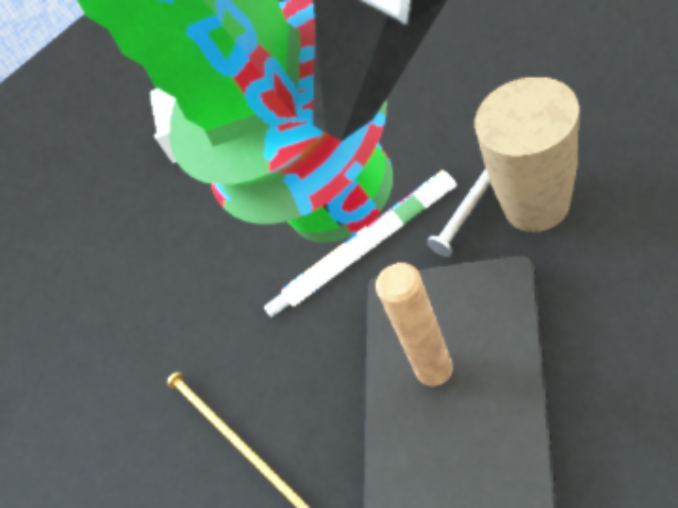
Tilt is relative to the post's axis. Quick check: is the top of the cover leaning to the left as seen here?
Yes.
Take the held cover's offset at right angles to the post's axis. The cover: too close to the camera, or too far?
Too close
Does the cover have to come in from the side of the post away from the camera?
No
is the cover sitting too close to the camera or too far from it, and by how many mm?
too close to the camera, 24.0 mm
